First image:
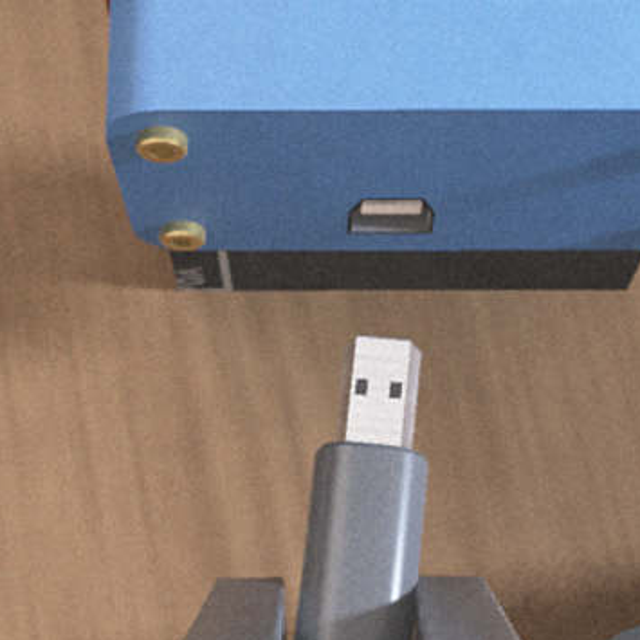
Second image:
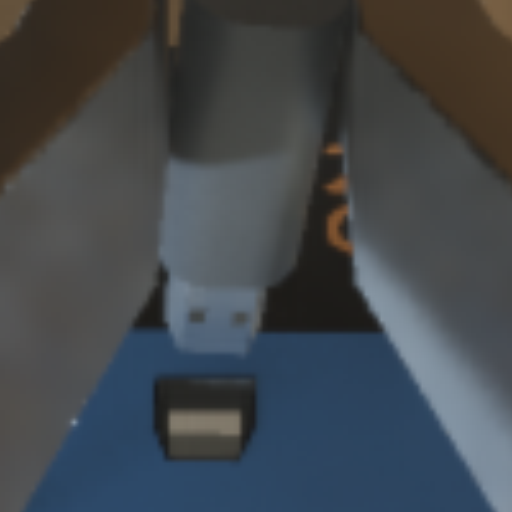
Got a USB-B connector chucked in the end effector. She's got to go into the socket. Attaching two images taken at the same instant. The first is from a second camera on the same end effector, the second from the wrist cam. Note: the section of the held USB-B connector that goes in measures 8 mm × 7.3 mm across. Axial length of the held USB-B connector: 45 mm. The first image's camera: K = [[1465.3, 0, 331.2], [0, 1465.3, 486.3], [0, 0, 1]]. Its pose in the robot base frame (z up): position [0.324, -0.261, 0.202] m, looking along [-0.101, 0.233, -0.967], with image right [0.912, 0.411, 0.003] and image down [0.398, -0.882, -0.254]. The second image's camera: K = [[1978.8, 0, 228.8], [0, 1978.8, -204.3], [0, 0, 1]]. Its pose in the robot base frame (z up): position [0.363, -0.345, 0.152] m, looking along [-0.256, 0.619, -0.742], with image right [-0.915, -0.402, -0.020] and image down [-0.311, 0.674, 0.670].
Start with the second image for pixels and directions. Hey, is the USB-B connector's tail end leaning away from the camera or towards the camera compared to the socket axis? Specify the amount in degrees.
Towards, 1°
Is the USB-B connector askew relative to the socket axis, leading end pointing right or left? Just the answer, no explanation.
Left
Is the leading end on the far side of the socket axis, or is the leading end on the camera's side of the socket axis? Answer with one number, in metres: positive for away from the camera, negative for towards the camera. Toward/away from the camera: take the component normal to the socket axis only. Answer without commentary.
0.0007
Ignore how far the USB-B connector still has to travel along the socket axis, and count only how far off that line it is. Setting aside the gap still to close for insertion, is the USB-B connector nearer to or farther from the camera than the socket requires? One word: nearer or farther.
farther
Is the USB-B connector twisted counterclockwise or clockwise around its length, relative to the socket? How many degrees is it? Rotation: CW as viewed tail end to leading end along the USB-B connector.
Counterclockwise, 1°
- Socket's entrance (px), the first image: (391, 216)
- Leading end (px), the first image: (383, 349)
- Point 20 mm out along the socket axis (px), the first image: (394, 392)
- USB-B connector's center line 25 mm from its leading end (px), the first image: (359, 579)
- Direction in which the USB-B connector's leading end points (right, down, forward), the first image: [0.11, -0.96, 0.27]
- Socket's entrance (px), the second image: (204, 418)
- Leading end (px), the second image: (213, 317)
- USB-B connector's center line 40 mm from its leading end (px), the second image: (263, 11)
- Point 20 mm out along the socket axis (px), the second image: (198, 291)
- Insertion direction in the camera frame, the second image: [0.01, 0.74, 0.67]
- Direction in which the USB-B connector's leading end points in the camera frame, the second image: [-0.10, 0.73, 0.68]
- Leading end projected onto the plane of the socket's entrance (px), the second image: (216, 410)
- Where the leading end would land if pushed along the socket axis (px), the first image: (381, 219)
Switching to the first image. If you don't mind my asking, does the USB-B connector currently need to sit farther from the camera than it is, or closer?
closer
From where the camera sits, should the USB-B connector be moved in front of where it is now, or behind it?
in front
